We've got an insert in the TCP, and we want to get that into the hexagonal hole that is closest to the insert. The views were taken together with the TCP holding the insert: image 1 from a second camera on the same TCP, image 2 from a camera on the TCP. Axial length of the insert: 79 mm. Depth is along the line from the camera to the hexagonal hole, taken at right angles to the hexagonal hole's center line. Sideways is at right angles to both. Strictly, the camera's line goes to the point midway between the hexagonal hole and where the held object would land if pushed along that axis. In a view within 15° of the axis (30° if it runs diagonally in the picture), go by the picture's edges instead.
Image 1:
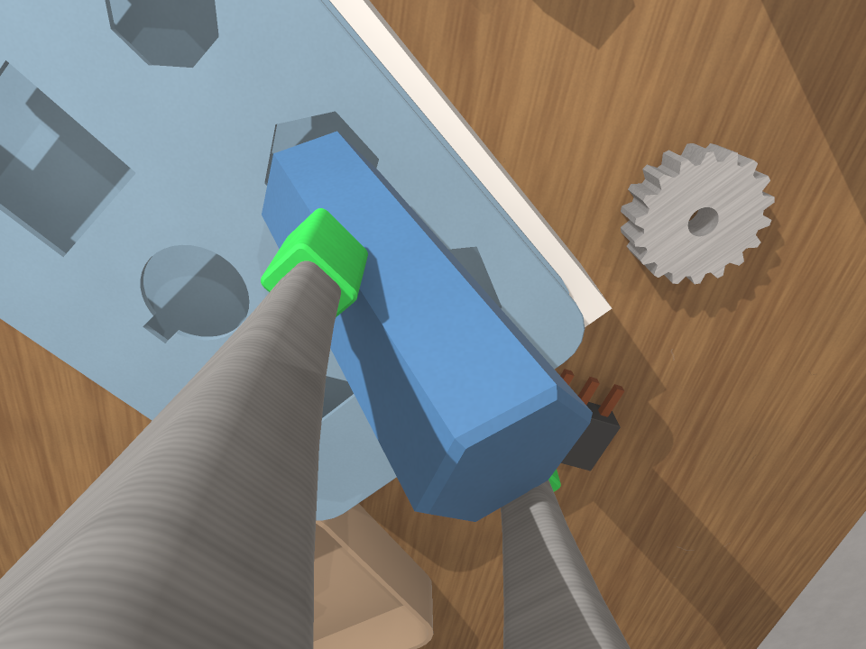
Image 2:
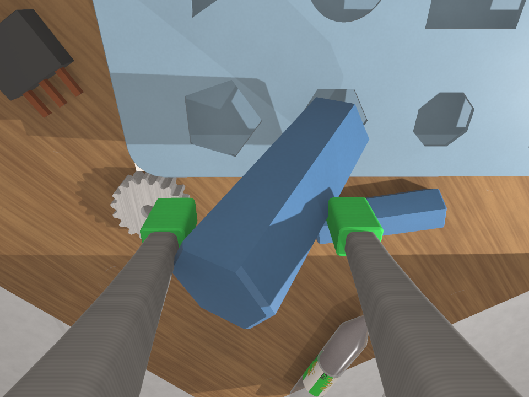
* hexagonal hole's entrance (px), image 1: (321, 171)
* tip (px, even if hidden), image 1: (319, 189)
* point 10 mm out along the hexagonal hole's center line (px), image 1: (314, 181)
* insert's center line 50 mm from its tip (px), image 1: (417, 329)
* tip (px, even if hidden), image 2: (332, 129)
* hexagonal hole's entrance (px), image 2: (332, 120)
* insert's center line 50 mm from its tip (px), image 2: (274, 211)
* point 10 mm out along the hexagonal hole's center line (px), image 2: (337, 129)
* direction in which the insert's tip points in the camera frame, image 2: [0.47, -0.59, 0.66]
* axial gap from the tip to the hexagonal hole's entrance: 11.1 mm
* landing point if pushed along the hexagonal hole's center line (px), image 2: (327, 120)
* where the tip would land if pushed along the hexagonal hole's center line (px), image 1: (326, 177)
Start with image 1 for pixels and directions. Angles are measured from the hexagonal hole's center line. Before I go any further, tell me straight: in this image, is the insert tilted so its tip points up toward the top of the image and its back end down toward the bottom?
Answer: Yes
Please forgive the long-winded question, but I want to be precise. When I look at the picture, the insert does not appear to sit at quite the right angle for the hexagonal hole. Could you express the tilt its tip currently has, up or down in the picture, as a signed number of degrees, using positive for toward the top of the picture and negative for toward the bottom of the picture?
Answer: +14°
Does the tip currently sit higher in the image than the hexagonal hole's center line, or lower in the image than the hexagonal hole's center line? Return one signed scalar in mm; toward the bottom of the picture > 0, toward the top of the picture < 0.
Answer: 1.5
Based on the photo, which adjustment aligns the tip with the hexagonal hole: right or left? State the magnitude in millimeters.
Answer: left, 1.2 mm
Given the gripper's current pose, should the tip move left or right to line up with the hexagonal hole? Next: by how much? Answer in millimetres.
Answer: left, 1.2 mm
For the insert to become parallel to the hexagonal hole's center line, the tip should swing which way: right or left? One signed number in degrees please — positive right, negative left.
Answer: 26
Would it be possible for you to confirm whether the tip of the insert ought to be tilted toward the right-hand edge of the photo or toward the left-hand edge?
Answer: It ought to be tilted toward the right-hand edge.
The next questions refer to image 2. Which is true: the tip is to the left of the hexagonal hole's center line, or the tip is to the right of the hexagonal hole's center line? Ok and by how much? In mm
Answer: left, 1.6 mm
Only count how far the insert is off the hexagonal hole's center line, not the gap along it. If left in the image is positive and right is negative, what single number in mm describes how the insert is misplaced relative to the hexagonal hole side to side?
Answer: +1.6 mm
